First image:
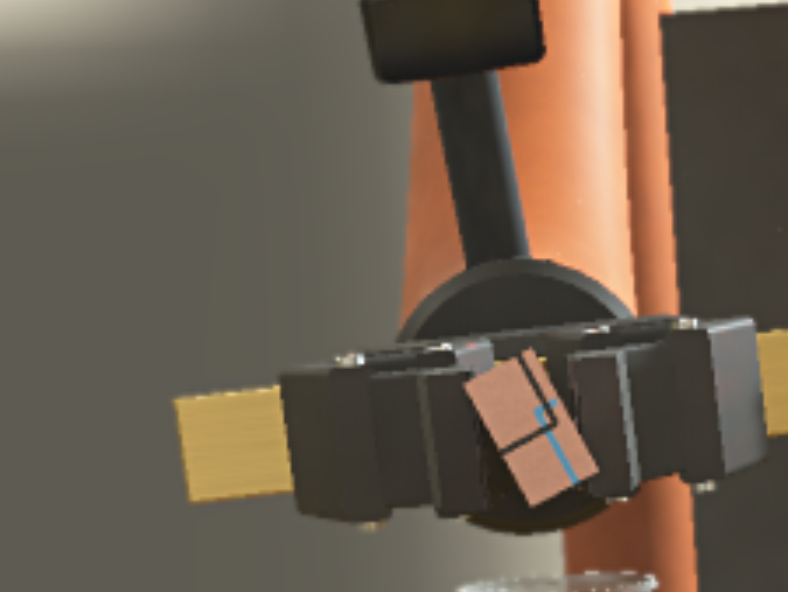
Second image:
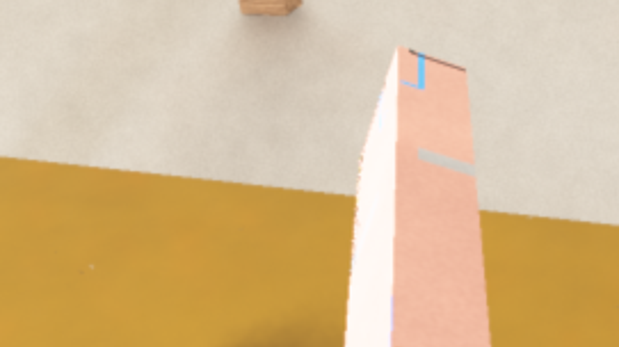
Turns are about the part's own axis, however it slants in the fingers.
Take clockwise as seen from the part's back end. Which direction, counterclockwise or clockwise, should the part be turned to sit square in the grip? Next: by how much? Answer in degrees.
22 degrees counterclockwise
